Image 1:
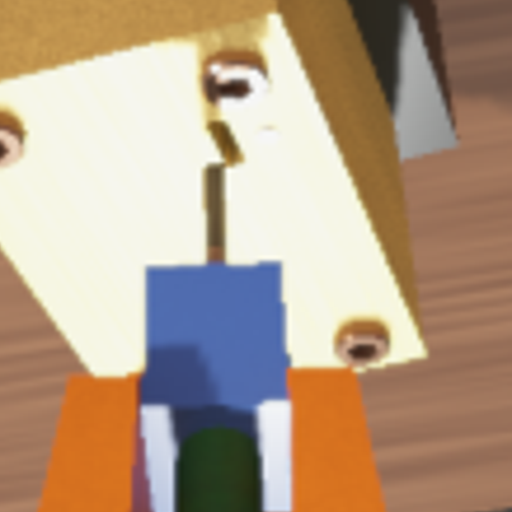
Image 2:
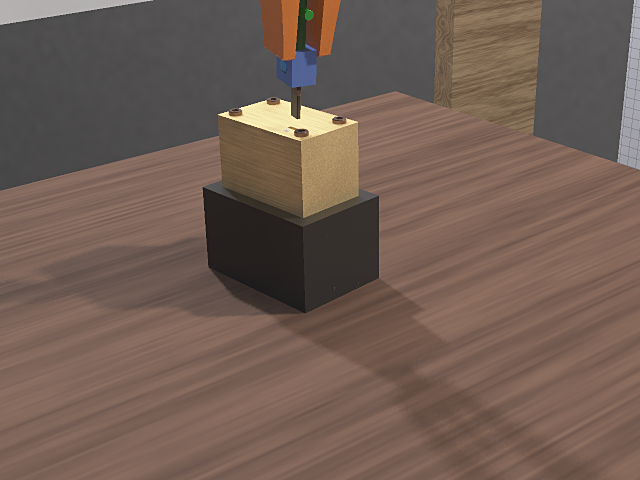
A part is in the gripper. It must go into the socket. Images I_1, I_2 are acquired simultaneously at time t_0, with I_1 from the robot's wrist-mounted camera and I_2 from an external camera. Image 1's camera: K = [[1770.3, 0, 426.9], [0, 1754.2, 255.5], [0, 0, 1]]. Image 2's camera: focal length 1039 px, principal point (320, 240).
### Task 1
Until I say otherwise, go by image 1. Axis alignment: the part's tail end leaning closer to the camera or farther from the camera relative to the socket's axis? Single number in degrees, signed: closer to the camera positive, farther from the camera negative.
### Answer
3

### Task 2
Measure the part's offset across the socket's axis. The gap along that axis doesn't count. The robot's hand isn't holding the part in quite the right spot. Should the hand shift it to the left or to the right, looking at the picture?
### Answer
It should shift it to the right.

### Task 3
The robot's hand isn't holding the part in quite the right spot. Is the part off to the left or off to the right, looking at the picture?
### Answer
It's off to the left.
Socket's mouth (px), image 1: (226, 144)
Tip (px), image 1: (215, 186)
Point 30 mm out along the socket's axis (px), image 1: (240, 424)
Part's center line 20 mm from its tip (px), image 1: (217, 365)
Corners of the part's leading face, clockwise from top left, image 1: (202, 162), (225, 161), (227, 210), (205, 211)
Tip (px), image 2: (295, 116)
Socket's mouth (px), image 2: (293, 128)
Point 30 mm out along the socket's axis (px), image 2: (291, 57)
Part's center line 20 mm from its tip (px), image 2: (296, 69)
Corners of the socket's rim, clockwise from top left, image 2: (286, 127), (290, 126), (301, 129), (297, 130)
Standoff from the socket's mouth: 5 mm
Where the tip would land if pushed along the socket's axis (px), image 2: (296, 127)
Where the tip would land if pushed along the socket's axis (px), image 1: (213, 146)

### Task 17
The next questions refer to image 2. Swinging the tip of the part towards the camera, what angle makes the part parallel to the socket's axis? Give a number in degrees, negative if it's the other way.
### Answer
2

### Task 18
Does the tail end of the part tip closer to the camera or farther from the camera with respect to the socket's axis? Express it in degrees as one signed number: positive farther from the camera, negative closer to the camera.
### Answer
-2
